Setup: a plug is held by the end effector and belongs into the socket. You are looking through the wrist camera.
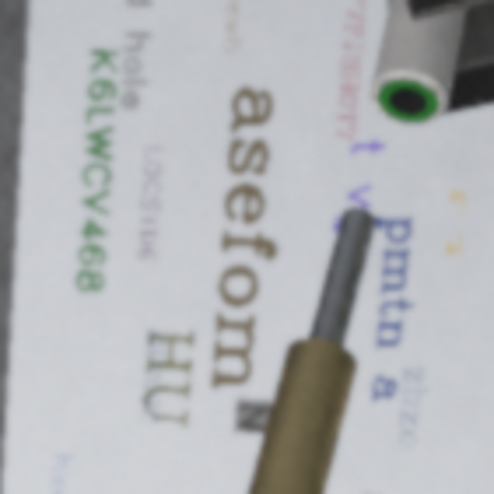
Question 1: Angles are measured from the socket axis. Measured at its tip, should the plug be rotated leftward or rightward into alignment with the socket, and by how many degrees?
Leftward, 2°
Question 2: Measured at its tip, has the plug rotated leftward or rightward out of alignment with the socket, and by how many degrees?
Rightward, 2°
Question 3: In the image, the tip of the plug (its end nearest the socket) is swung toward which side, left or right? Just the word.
right
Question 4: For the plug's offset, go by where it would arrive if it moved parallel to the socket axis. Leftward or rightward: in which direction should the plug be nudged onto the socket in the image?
Rightward
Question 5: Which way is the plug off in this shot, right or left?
It's off to the left.
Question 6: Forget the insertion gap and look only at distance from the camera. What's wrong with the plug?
Too far from the camera.
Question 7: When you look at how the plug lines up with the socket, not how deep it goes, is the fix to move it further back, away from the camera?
No
